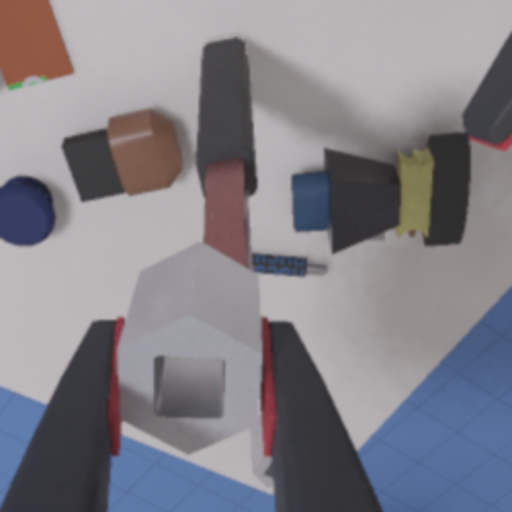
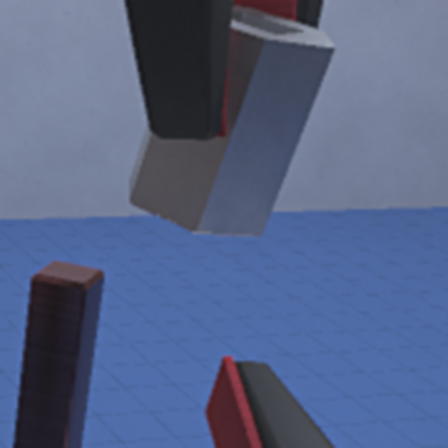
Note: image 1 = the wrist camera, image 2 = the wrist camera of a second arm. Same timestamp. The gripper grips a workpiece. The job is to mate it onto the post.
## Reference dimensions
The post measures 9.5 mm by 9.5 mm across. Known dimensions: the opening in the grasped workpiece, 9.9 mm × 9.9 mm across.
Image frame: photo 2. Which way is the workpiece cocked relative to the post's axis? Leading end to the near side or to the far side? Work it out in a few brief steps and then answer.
If it were straight, the workpiece would be seen about 75° from end-on
It's seen about 73° from end-on
Its back end leans 75 - 73 = 2° to the near side, so its leading end points to the far side
=> Far side

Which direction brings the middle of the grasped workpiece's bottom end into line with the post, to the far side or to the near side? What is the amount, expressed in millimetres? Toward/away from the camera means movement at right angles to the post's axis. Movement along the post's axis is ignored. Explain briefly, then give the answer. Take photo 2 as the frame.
Photo 2: leading end at [193, 208], post at [68, 271]
Photo 1: leading end at [198, 304], post at [228, 337]
Let g be the gap along the axis, d the offset away from photo 2's camera, and s the offset to the right in photo 2
s ≈ 17.2 mm
In photo 2 it looks 11.1 mm out along the axis: 0.95 g + 0.31 d - 0.02 s = 11.1
In photo 1 it looks -5.0 mm across the axis (right is positive): -0.9 d - 0.43 s = -5.0
Solving: g = 12.9 mm, d = -2.7 mm
=> Far side, 2.7 mm

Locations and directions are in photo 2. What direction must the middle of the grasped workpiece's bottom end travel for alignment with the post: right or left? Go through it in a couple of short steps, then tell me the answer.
Leading end at [193, 208], post at [68, 271]
Gap along the axis ≈ 12.9 mm
Pushed straight on, it lands at [179, 289]
Its miss has a component of 112.4 px right
Scale that way ≈ 6.51 px/mm
Offset = 112.4 / 6.51 = 17.3 mm
=> Left

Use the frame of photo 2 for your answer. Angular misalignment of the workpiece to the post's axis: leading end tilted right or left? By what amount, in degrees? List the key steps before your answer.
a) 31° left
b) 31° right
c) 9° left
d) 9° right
Leading end at [193, 208]
20 mm back along its center line: [239, 76]
If it were straight, that would be at [215, 71]
The difference has a component of 24.1 px right
At about 7.31 px/mm, that's 24.1 / 7.31 = 3.3 mm
Its back end leans asin(3.3 / 20) = 9° that way, so its leading end points left
=> c

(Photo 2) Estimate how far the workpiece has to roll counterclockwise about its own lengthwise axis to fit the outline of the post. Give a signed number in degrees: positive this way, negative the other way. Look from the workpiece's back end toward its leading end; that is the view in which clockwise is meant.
13
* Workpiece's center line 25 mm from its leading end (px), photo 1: [190, 378]
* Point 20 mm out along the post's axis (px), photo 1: [229, 406]
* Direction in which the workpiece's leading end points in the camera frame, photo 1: [0.04, -0.47, 0.88]
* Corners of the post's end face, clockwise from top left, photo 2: [35, 273], [54, 260], [101, 269], [84, 283]
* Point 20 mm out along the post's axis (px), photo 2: [84, 146]
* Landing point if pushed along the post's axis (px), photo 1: [200, 263]

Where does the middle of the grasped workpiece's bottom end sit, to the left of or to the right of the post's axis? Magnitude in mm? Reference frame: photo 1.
Left, 5.5 mm
